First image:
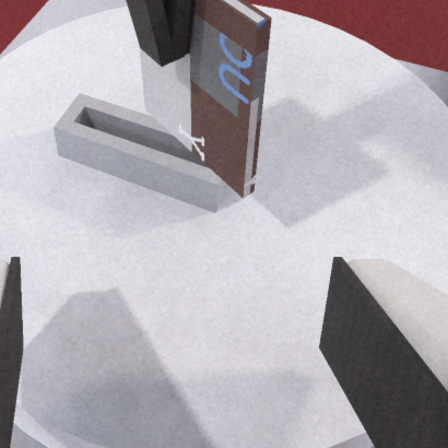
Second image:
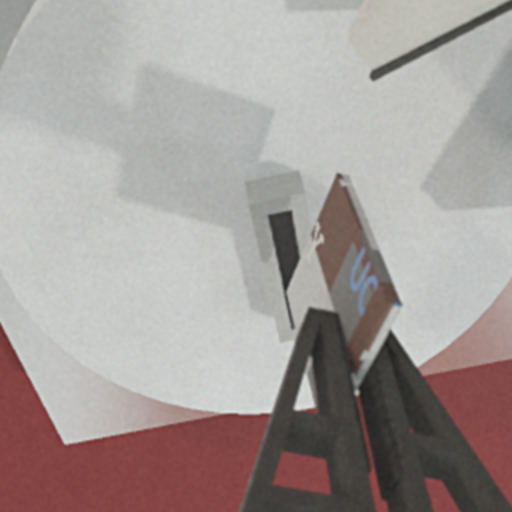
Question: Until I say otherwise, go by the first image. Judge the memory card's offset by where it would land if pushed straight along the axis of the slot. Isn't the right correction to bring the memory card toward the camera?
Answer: No

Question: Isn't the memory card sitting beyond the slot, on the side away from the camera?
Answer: No

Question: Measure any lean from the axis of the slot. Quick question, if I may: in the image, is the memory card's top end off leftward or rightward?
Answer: It is off 3° leftward.

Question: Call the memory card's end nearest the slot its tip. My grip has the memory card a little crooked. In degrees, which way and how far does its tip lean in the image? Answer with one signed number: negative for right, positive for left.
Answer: -3°

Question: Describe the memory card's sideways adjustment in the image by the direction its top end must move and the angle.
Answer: Right, 3°

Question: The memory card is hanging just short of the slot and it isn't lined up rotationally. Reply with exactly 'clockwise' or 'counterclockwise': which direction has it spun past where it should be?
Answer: clockwise

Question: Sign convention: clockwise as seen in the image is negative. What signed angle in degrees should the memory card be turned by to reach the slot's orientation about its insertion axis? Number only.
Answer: 28

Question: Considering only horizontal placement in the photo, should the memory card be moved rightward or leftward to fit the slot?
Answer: It should be moved leftward.

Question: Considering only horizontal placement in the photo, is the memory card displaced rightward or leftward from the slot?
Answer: It's displaced rightward.

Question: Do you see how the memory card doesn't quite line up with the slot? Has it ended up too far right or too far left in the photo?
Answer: It's ended up too far right.
